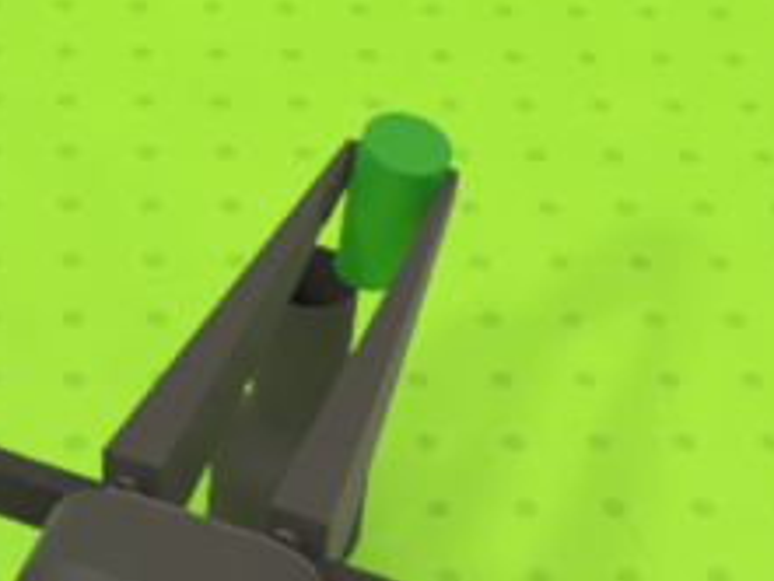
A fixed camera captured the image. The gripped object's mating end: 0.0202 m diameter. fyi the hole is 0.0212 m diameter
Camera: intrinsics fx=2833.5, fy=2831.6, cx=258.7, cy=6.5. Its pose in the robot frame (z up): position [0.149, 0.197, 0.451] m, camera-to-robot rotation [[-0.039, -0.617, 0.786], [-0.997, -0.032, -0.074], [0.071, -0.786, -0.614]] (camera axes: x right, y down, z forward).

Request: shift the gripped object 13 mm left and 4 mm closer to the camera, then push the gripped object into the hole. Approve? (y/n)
No. Tilt the gripped object's back end 8.2° left, pivoting on its tip. Then make that move, and push it straight in.

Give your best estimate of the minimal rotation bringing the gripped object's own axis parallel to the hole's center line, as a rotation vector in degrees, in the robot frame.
[-8, 1, 0]

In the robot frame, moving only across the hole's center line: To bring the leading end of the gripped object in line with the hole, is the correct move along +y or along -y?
+y
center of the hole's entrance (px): (310, 277)
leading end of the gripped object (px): (365, 269)
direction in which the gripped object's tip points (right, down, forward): [-0.21, 0.76, 0.61]
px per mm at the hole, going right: 4.2
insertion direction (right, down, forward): [-0.07, 0.79, 0.61]
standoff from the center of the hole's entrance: 1 mm
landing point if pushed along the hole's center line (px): (365, 273)
